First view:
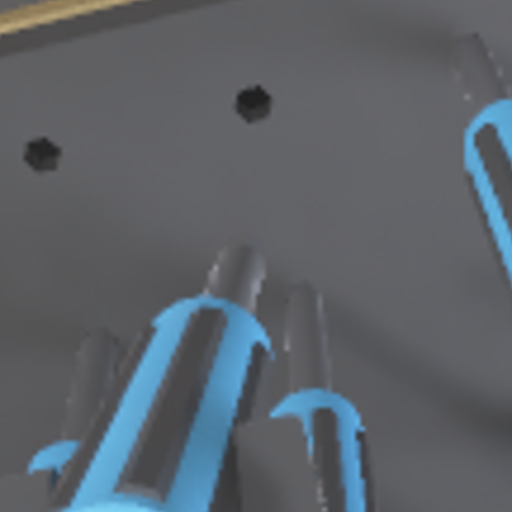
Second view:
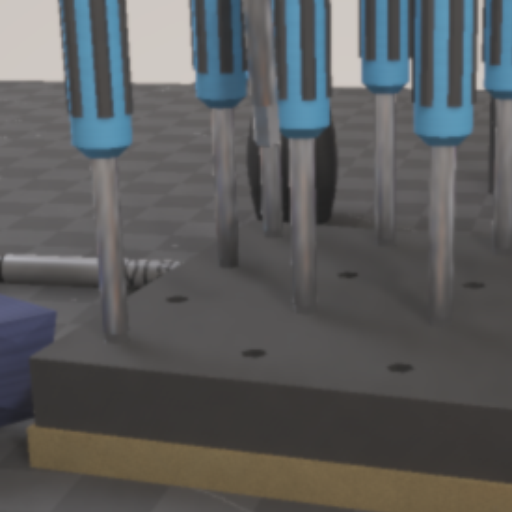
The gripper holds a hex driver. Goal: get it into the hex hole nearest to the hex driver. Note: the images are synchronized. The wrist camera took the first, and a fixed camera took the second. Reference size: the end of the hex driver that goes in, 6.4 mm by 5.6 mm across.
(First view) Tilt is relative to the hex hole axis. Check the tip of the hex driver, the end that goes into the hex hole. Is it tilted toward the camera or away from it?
Away from it
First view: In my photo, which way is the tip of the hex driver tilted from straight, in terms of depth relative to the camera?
Away from the camera
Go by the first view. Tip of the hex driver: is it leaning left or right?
Right.
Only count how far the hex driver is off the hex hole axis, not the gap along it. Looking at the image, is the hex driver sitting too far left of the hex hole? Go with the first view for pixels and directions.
Yes
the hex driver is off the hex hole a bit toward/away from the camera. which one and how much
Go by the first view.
away, 6 mm
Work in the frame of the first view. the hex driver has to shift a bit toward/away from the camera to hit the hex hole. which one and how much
toward, 6 mm
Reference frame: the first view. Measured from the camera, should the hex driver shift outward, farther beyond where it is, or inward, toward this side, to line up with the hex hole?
Inward
